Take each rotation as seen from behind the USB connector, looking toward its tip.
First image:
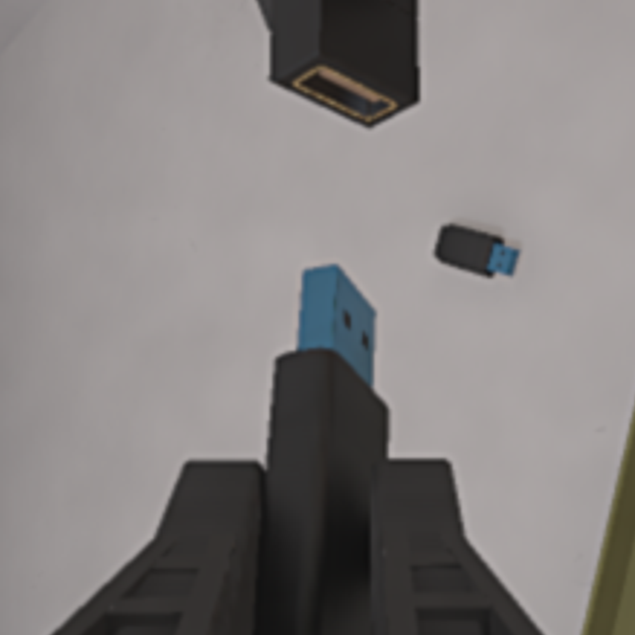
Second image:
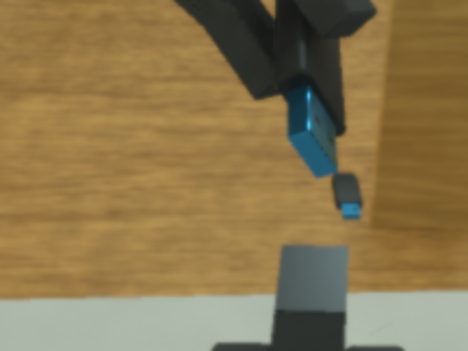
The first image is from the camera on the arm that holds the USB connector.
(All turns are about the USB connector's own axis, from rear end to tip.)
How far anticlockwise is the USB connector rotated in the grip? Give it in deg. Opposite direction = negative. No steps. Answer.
+22.2
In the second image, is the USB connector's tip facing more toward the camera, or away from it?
Toward
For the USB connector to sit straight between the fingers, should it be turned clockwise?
Yes
